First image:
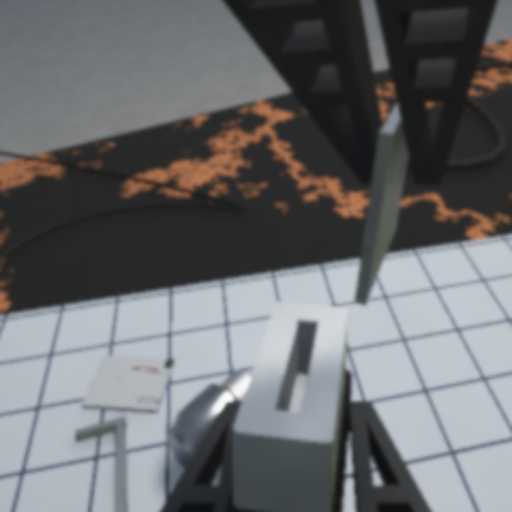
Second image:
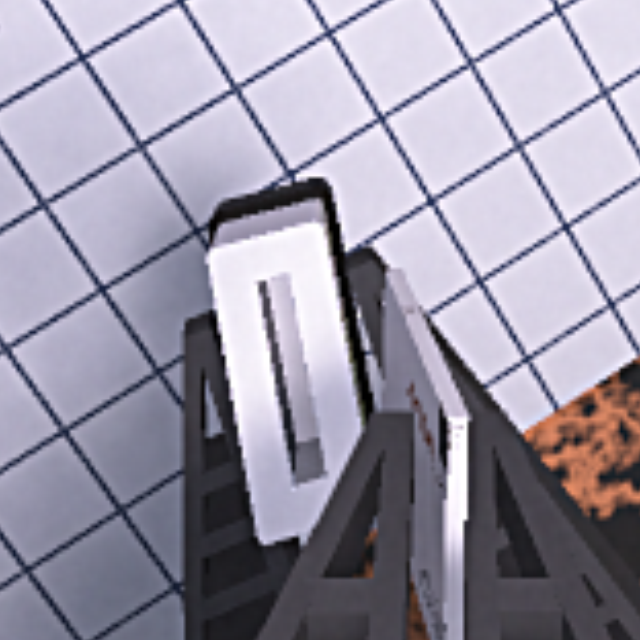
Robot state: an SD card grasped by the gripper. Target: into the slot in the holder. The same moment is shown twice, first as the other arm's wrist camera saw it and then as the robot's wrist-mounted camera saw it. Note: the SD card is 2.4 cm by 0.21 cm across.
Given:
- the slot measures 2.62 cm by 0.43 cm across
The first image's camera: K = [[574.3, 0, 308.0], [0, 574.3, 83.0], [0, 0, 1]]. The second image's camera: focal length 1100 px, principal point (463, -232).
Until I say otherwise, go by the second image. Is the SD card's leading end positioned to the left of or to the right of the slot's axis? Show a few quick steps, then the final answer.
Leading end at (391, 368), slot at (291, 379)
Gap along the axis ≈ 18.3 mm
Pushed straight in, it lands at (383, 318)
Its miss has a component of 94.2 px to the right
Scale that way ≈ 7.44 px/mm
Offset = 94.2 / 7.44 = 12.7 mm
Answer: right
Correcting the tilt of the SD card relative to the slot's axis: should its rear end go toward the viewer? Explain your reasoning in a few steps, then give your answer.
If it were straight, the SD card would be seen about 20° from end-on
It's seen about 30° from end-on
Its rear end leans 30 - 20 = 10° away from the viewer, so its leading end points toward the viewer
Answer: yes
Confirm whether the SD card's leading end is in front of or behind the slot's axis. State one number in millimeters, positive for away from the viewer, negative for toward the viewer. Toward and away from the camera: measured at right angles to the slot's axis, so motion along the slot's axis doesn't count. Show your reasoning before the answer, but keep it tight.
The second image: leading end at (391, 368), slot at (291, 379)
The first image: leading end at (376, 263), slot at (299, 359)
Let g be the gap along the axis, d the offset away from the second image's camera, and s the offset to the right in the second image
s ≈ 12.7 mm
In the second image it looks -1.2 mm out along the axis: 0.34 g + 0.94 d - 0.1 s = -1.2
In the first image it looks 16.3 mm out along the axis: 0.81 g - 0.56 d - 0.17 s = 16.3
Solving: g = 18.3 mm, d = -6.5 mm
Answer: -6.5
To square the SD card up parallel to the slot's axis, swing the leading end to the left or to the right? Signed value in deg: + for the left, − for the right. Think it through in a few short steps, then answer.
Leading end at (391, 368)
30 mm back along its center line: (451, 536)
If it were straight, that would be at (410, 489)
The difference has a component of 39.6 px to the right
At about 10.63 px/mm, that's 39.6 / 10.63 = 3.7 mm
Its rear end leans asin(3.7 / 30) = 7° that way, so its leading end points to the left
Answer: -7
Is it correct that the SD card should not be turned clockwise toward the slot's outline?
Yes
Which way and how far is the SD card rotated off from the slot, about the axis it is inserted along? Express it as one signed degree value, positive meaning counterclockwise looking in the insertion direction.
-12°
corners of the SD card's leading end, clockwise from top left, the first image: (385, 228), (395, 231), (365, 307), (353, 303)
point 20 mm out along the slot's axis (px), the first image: (301, 260)
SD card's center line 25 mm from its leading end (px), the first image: (395, 143)
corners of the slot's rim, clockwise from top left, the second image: (256, 283), (288, 274), (326, 477), (294, 486)
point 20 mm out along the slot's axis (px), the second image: (286, 445)
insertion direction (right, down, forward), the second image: [-0.12, 0.16, 0.98]
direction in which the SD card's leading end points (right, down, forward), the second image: [-0.25, 0.00, 0.97]
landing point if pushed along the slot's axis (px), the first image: (372, 352)
